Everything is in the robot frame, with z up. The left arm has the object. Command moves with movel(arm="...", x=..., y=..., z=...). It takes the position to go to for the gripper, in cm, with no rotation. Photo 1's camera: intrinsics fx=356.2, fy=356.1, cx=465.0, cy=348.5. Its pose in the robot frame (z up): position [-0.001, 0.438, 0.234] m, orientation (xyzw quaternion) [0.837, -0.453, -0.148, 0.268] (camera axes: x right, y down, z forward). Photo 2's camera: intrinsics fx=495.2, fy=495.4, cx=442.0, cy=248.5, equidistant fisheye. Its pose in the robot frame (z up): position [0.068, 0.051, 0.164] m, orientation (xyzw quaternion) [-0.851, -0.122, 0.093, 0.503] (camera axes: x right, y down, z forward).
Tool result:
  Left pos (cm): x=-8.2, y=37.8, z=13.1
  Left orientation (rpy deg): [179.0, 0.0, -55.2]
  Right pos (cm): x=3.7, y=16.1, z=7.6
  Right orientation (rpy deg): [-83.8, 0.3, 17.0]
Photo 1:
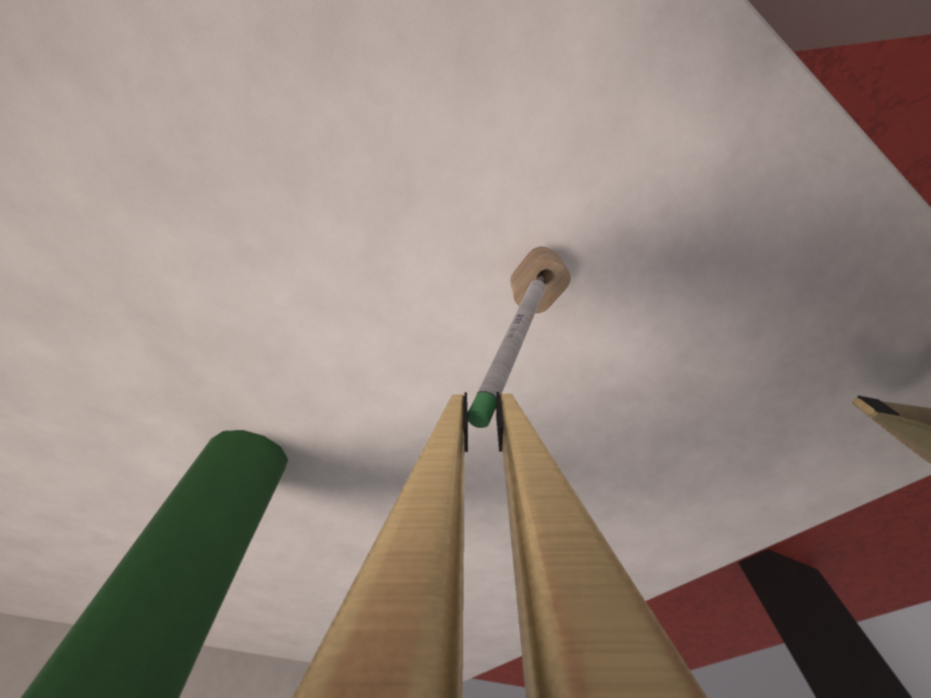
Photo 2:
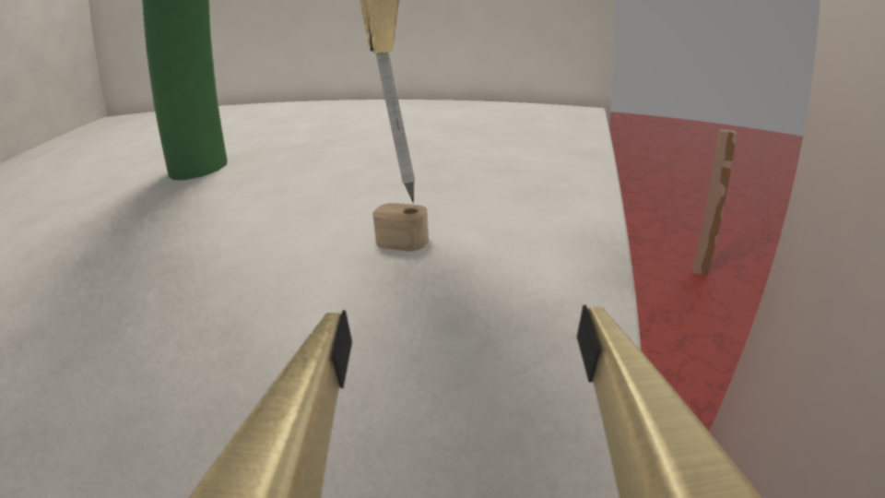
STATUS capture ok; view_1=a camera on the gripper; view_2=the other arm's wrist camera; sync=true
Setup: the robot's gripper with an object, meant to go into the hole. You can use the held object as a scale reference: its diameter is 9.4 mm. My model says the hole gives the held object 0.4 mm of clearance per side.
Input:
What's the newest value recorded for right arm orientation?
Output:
[-83.8, 0.3, 17.0]
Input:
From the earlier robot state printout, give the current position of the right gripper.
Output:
x=3.7, y=16.1, z=7.6
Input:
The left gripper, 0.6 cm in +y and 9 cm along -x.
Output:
movel(arm="left", x=-17.2, y=38.4, z=13.1)
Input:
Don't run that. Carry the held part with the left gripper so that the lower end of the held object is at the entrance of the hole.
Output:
movel(arm="left", x=-8.3, y=37.4, z=12.7)
